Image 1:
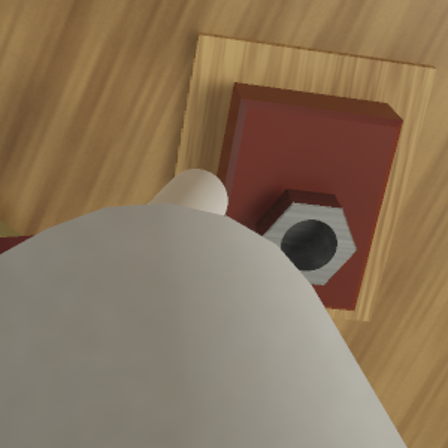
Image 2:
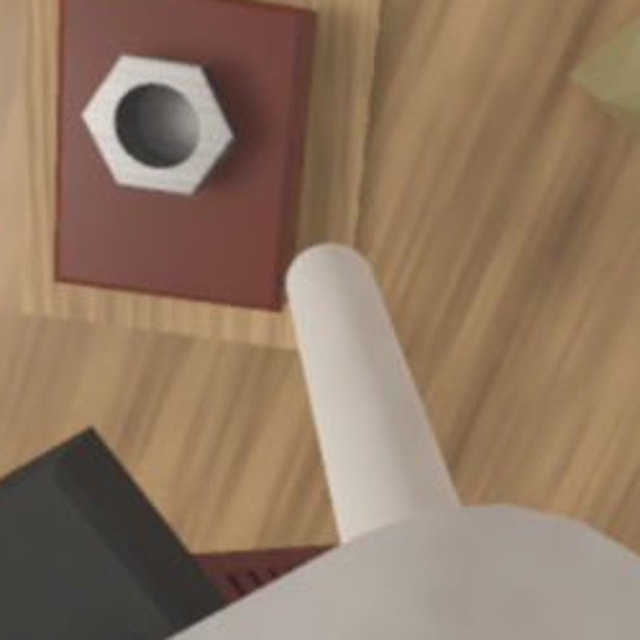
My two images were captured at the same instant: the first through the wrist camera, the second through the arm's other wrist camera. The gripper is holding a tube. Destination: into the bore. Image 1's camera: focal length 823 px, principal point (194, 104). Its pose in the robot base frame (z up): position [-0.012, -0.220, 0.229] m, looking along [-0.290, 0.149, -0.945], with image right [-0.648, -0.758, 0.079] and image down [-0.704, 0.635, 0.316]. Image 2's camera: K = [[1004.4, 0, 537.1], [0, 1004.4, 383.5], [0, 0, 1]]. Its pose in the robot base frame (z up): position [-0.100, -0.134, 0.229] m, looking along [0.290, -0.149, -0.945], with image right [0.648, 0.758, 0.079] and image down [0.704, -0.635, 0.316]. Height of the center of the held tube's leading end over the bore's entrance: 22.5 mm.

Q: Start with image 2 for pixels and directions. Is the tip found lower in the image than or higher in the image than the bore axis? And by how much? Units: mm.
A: 25 mm lower
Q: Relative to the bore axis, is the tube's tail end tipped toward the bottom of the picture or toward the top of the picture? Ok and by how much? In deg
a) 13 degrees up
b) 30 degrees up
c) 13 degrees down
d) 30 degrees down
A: c
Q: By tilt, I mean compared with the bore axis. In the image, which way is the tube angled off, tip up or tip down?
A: Tip up
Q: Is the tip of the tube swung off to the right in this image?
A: No.
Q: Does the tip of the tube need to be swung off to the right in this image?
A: Yes.
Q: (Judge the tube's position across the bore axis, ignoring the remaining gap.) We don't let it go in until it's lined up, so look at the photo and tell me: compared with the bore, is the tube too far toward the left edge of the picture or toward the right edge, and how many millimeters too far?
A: Toward the right edge, 33 mm
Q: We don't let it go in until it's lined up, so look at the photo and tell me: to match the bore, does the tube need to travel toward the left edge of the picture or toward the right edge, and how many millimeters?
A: Toward the left edge, 33 mm
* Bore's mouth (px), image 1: (309, 245)
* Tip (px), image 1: (196, 200)
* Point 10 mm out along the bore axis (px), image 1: (317, 263)
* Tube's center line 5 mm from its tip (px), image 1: (193, 204)
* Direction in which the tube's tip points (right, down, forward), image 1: [0.14, -0.08, 0.99]
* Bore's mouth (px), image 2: (156, 126)
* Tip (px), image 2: (329, 282)
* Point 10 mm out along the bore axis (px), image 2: (141, 130)
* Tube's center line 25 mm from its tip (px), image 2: (350, 352)
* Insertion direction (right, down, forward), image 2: [-0.08, -0.32, 0.95]
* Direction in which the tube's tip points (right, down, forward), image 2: [-0.30, -0.52, 0.80]
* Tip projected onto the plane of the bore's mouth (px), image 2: (343, 257)
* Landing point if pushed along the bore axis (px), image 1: (189, 163)
